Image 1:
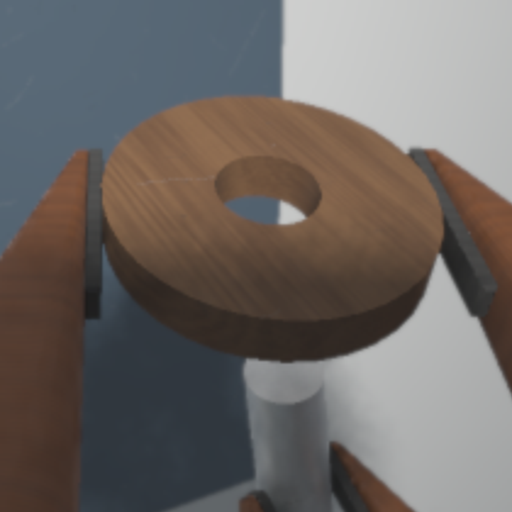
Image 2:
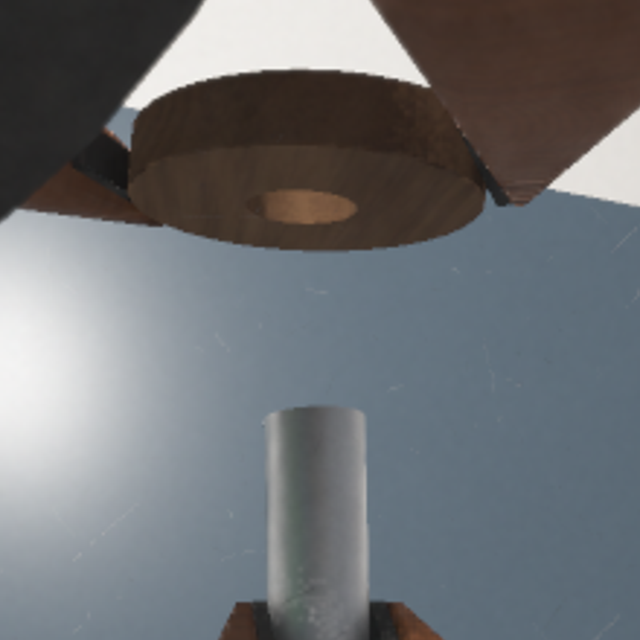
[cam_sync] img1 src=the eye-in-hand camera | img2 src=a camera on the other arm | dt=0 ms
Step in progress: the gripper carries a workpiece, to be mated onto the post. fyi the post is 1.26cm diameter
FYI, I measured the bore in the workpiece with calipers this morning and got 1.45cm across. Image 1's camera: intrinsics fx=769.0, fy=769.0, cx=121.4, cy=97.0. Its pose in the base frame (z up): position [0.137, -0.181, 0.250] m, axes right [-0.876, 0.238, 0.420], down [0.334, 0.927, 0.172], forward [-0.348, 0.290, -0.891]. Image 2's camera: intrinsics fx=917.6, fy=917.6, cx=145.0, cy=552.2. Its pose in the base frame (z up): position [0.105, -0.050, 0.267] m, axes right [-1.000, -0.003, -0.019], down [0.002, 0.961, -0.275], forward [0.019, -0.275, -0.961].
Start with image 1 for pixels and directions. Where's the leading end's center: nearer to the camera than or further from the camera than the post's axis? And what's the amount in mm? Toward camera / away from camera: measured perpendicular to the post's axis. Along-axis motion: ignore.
0 mm
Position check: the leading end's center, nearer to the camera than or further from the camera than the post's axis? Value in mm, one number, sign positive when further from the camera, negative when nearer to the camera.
0
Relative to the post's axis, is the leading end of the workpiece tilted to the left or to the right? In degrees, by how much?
Left, 10.1°
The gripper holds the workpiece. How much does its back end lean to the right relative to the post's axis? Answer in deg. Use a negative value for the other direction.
10.1
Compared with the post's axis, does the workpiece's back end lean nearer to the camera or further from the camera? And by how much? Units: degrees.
Nearer, 6.1°
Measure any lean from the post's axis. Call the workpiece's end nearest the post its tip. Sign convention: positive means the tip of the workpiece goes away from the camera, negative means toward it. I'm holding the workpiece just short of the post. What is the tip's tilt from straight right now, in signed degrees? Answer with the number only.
6.1
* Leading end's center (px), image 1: [261, 229]
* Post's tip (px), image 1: [283, 371]
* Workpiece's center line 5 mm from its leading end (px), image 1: [265, 203]
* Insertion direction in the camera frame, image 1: [0.16, 0.88, 0.44]
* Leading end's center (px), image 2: [300, 207]
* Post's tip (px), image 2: [313, 418]
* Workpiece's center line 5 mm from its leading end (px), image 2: [304, 168]
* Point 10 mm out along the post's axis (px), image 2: [312, 342]
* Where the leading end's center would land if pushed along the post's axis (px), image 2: [304, 419]
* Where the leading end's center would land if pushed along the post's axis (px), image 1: [275, 372]
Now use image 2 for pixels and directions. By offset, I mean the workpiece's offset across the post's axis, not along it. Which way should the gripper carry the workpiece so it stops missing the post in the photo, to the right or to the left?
It should carry it to the right.
